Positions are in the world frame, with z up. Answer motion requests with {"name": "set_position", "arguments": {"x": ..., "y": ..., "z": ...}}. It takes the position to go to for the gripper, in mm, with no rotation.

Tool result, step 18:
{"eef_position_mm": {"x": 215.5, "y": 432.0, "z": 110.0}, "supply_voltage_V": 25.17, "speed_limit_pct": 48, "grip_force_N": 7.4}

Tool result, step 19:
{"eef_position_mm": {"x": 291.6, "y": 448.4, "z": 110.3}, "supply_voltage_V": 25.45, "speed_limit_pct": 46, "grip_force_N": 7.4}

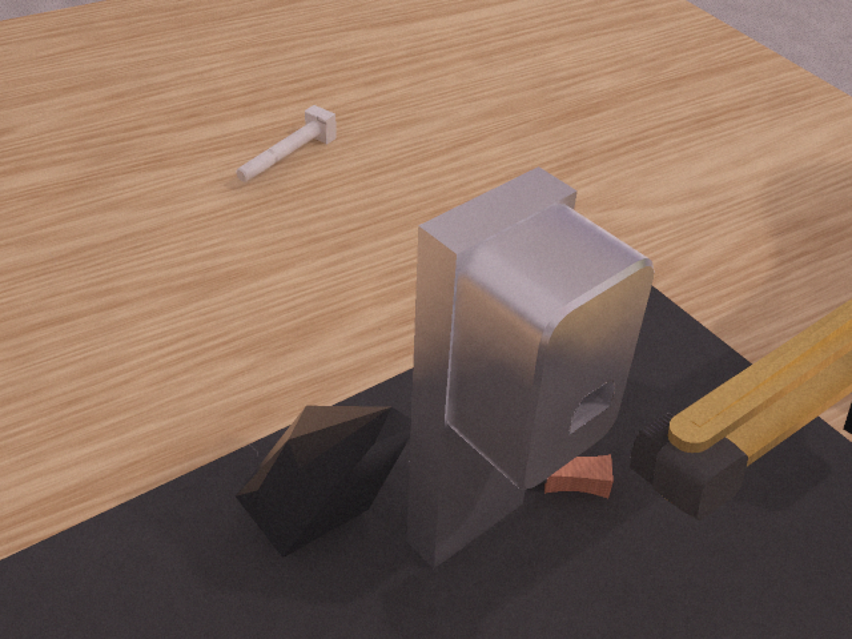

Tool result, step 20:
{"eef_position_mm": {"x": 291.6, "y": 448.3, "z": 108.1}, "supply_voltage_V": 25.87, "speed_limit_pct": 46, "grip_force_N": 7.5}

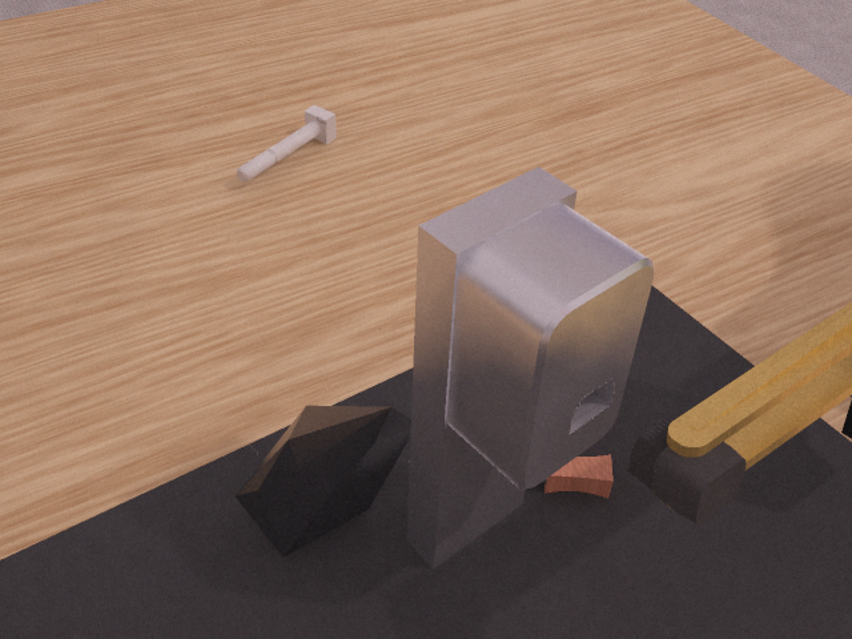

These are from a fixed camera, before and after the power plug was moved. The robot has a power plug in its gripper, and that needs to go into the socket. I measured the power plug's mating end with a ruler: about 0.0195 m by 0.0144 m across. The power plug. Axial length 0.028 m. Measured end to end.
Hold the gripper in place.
{"name": "set_position", "arguments": {"x": 291.6, "y": 448.3, "z": 108.1}}
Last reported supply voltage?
25.87 V
